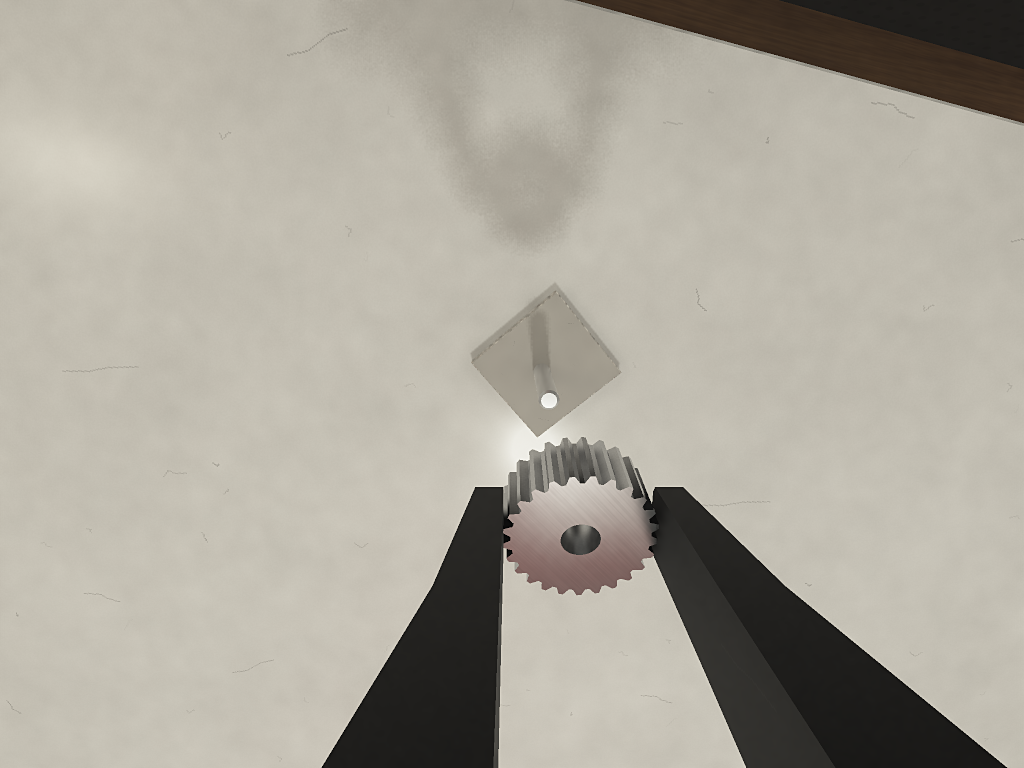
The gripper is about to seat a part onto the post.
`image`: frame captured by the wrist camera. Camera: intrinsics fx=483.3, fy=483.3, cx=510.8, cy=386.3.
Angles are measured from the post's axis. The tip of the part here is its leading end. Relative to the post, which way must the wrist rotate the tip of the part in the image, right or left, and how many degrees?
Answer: Left, 3 degrees

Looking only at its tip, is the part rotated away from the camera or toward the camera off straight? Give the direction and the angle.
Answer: Toward the camera, 10°
